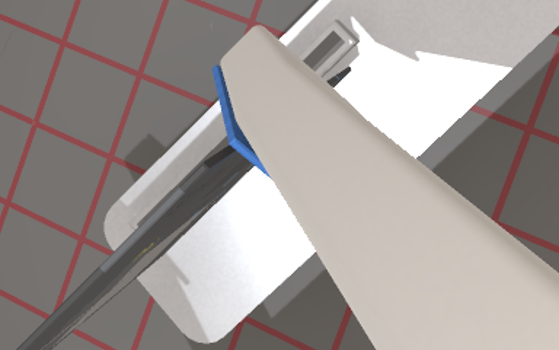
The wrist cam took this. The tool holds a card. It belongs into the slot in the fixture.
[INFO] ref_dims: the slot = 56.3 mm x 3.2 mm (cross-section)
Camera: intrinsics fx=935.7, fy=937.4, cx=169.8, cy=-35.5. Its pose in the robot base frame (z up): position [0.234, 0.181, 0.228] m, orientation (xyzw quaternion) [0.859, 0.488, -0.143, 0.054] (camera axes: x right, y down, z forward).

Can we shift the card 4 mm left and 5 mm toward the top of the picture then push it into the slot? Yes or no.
No. Swing the card's back end 3 degrees right and 3 degrees toward the top of the picture, pivoting on its tip. Then make that move, and slide it straight in.
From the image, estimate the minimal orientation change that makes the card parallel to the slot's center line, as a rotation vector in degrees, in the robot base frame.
[-4, -1, 0]
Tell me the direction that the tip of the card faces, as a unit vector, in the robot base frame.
[-0.02, 0.08, -1.00]
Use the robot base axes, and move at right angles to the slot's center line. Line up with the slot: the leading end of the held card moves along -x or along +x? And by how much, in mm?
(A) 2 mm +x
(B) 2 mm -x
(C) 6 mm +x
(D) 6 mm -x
D
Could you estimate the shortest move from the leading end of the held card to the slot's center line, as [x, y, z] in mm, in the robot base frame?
[-6.0, -0.6, 0.0]
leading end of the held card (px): (253, 163)
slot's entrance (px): (237, 135)
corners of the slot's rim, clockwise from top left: (136, 224), (333, 30), (345, 42), (146, 236)
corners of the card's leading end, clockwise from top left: (165, 246), (344, 71), (347, 74), (168, 250)
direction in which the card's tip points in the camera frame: [0.35, -0.01, 0.94]
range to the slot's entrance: 18.8 cm
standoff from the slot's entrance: 2 mm
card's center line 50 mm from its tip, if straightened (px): (177, 218)
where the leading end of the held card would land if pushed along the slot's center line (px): (255, 162)
